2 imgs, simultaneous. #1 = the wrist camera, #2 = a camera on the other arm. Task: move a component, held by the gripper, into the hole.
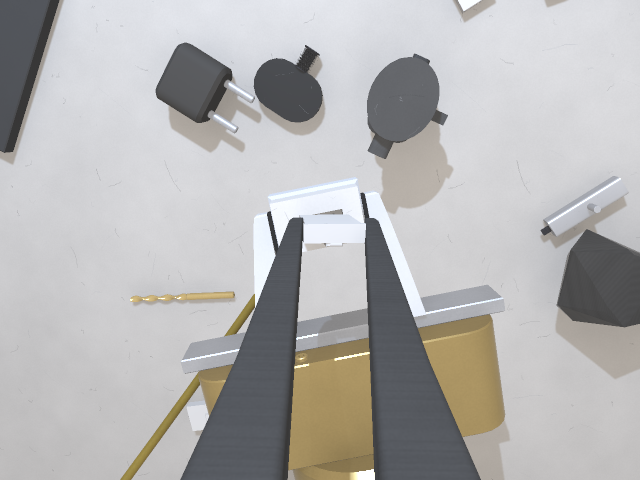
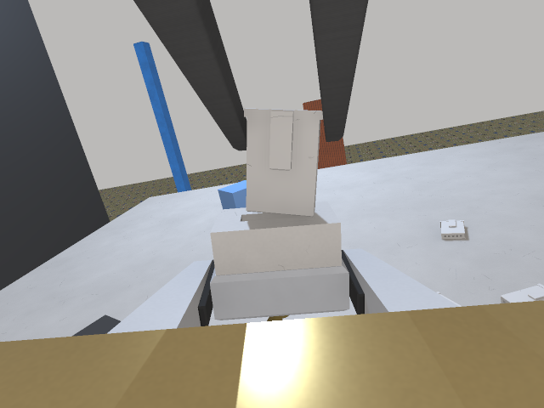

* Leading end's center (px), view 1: (323, 222)
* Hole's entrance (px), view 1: (318, 221)
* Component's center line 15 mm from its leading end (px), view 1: (329, 228)
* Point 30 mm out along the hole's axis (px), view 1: (320, 236)
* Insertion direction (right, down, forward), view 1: [-0.02, -0.19, 0.98]
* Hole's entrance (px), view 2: (274, 215)
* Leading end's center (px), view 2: (280, 211)
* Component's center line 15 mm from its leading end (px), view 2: (282, 156)
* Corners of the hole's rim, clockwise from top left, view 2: (241, 214), (306, 209), (309, 216), (240, 221)
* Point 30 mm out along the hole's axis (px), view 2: (265, 101)
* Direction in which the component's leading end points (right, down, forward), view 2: [-0.03, 0.96, 0.28]
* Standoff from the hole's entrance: 1.1 mm
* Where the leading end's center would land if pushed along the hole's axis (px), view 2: (281, 215)
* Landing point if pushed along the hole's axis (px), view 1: (323, 221)
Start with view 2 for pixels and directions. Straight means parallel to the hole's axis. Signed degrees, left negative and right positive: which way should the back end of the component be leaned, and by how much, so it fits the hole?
-6°
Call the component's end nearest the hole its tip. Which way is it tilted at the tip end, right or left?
left
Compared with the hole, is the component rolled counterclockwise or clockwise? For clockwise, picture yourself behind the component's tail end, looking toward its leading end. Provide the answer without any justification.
Clockwise
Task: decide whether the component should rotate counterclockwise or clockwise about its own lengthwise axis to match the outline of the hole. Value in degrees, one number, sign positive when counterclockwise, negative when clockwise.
12
